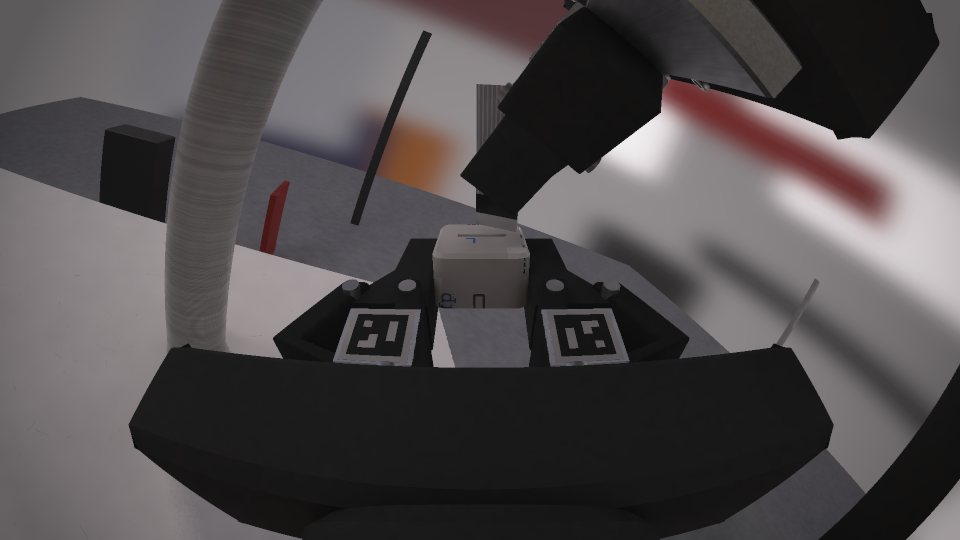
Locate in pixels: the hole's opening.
(482, 235)
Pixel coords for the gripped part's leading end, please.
(496, 227)
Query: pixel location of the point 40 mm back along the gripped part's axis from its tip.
(499, 93)
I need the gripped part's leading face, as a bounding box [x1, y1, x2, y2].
[475, 222, 516, 232]
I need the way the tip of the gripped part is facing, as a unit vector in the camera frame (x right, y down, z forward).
[-0.01, 0.84, 0.54]
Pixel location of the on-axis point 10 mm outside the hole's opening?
(482, 203)
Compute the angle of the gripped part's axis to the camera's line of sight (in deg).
64 degrees
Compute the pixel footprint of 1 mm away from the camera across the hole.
1.0
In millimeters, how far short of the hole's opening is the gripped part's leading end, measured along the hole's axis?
2.3 mm
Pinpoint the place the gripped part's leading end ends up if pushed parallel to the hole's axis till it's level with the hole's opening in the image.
(495, 234)
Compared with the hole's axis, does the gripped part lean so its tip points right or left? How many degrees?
Left, 1 degree
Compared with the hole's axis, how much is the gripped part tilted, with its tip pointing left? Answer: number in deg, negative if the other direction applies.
+1
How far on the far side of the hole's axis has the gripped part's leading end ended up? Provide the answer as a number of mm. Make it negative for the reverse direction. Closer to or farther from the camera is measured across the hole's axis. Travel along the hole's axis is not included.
+0.9
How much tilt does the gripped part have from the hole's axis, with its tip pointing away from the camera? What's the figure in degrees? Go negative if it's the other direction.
+9
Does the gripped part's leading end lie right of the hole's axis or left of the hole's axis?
Right
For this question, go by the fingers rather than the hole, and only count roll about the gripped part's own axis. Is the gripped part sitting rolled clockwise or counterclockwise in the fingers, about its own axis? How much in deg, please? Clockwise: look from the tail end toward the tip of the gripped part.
Clockwise, 12 degrees
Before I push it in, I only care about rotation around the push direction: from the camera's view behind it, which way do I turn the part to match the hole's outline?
Counterclockwise
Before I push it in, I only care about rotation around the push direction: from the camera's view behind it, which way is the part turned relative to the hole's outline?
Clockwise
